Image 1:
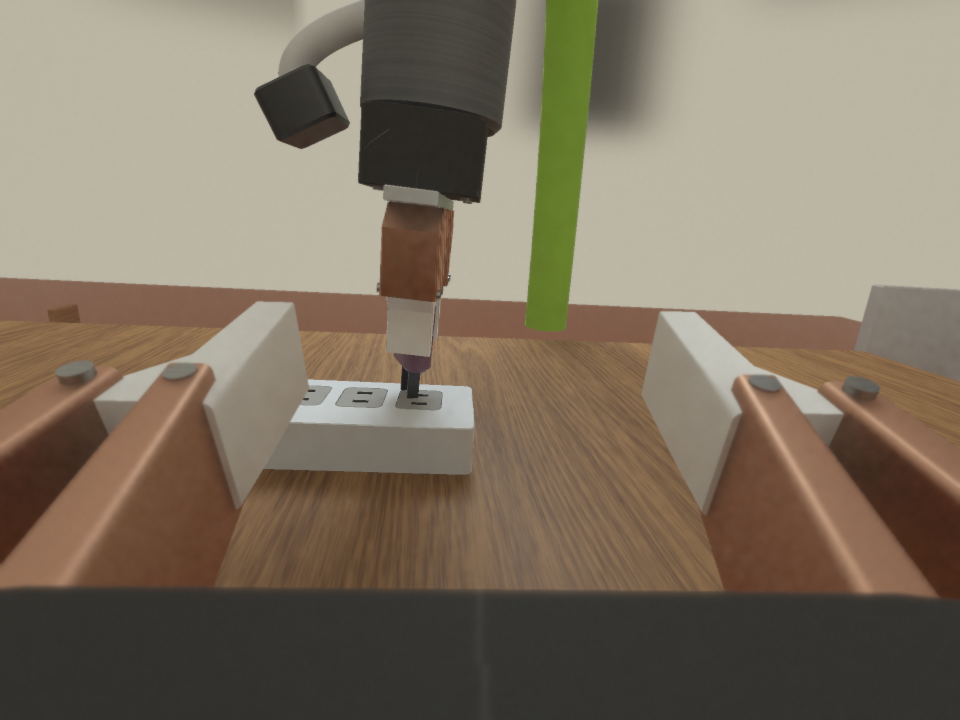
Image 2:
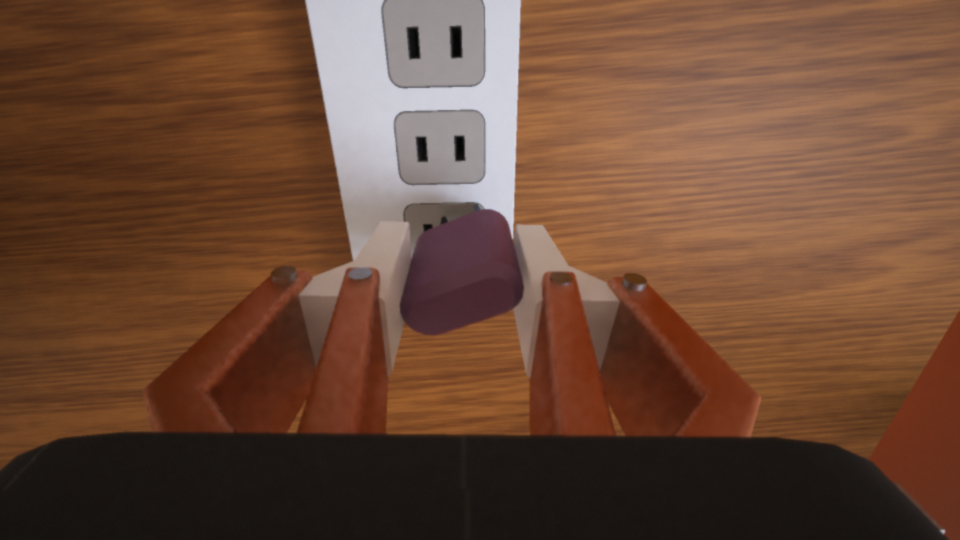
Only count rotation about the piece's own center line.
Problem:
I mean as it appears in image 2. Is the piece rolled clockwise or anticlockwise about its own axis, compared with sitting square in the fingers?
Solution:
Anticlockwise
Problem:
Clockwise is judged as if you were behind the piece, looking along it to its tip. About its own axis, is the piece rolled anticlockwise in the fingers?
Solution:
Yes
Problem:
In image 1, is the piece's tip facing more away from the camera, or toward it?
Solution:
Away
